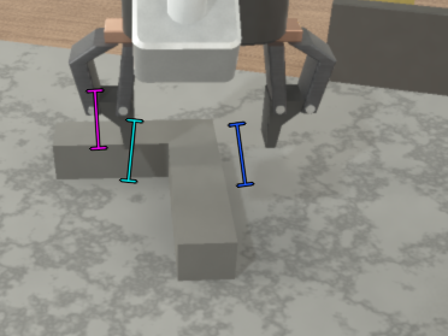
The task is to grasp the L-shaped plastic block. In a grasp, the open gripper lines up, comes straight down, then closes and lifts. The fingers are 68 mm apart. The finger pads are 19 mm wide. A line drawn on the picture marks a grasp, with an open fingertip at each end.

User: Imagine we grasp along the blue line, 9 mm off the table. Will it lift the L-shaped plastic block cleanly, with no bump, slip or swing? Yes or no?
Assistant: No
